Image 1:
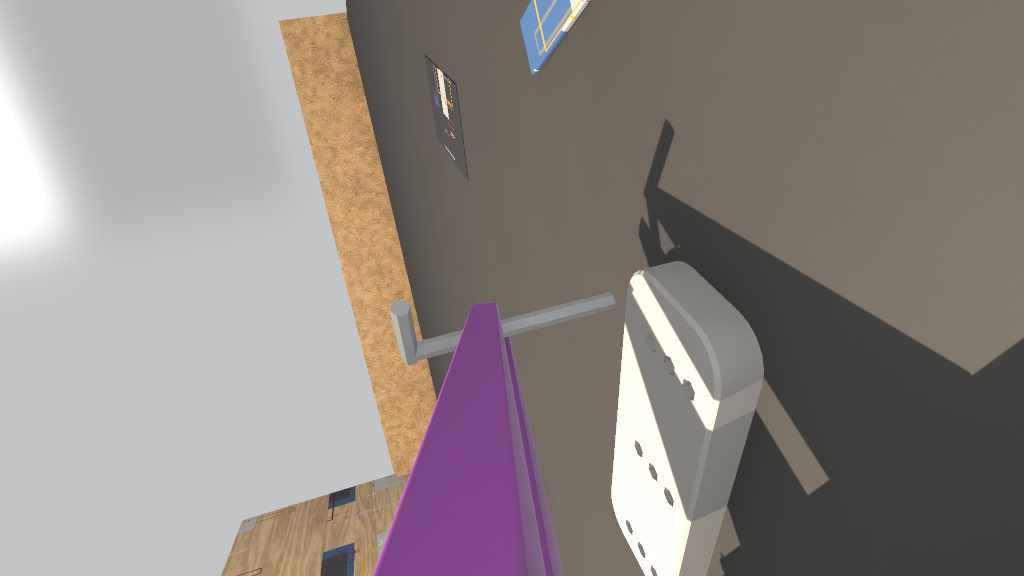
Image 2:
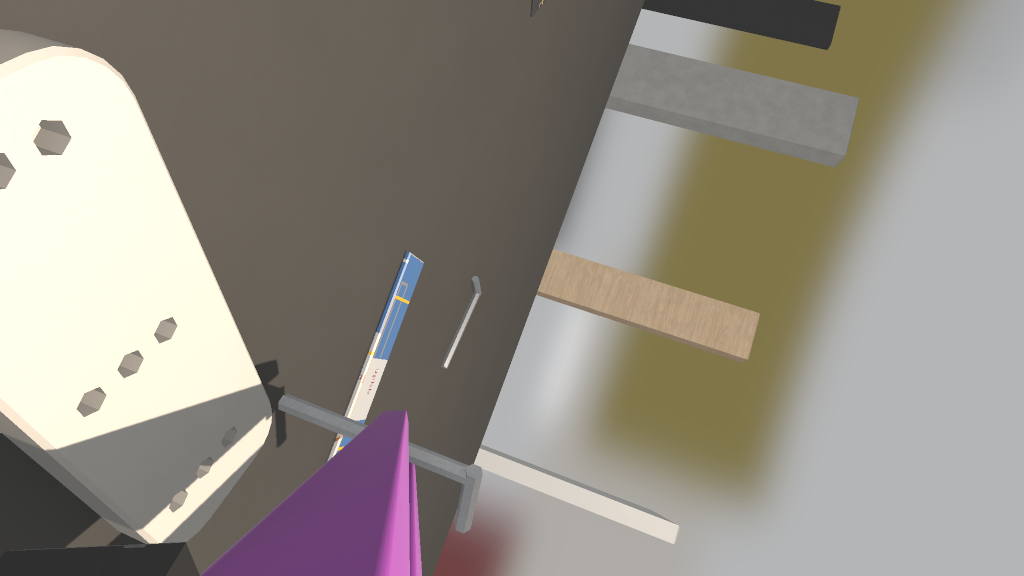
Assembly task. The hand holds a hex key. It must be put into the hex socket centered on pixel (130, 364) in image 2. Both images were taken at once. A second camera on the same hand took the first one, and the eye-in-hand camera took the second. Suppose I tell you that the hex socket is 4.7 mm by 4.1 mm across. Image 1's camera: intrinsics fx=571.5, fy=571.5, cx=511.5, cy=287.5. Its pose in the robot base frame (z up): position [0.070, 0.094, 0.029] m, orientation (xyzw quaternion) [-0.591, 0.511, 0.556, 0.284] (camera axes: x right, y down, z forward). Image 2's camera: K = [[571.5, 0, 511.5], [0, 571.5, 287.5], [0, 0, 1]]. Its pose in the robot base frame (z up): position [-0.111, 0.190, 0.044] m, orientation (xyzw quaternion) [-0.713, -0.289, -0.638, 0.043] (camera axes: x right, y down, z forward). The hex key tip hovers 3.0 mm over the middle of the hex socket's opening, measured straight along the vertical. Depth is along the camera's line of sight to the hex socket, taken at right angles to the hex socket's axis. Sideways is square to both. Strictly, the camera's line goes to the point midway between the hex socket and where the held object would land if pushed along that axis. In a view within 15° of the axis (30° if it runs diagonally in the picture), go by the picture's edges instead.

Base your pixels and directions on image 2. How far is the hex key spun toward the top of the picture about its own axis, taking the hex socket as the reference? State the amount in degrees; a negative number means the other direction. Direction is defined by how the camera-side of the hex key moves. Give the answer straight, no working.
+17
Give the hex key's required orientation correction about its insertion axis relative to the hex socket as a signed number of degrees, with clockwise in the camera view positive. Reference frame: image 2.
-17°
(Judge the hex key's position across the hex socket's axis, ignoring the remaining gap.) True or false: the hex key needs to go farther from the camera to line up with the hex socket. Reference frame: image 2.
False
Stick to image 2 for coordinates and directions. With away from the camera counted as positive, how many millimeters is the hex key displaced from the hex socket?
44.6 mm
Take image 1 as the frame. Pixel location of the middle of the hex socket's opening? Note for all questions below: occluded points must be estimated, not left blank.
(653, 471)
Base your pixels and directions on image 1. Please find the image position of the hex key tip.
(612, 299)
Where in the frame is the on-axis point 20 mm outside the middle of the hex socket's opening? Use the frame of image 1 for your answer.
(578, 497)
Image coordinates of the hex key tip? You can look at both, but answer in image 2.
(282, 401)
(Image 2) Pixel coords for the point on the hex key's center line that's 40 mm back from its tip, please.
(441, 464)
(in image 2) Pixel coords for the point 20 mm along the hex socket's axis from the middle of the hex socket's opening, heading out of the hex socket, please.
(239, 408)
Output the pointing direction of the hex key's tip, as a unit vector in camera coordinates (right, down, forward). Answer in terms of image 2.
[-0.93, -0.31, 0.18]
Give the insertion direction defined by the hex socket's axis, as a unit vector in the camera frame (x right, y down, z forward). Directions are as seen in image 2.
[-0.93, -0.31, 0.18]
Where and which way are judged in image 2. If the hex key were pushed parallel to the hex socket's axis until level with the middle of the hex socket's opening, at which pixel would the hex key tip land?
(271, 396)
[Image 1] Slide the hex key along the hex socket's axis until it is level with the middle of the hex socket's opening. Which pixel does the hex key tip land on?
(624, 296)
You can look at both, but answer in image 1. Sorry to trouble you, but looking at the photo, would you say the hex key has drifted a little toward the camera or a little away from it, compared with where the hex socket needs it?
toward
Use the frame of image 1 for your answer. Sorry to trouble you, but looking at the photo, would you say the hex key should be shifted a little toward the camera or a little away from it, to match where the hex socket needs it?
away
